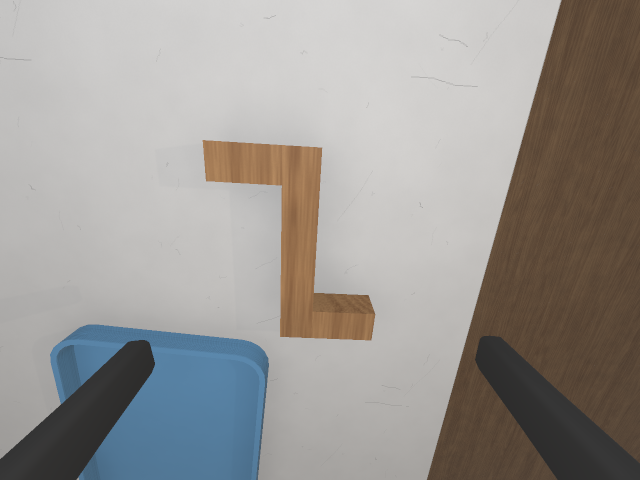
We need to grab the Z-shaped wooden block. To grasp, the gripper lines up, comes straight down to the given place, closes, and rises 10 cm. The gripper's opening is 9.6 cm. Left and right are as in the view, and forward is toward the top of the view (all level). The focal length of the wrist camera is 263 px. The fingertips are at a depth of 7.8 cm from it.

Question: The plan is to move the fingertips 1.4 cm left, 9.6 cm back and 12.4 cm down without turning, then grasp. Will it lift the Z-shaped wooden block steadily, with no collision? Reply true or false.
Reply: false
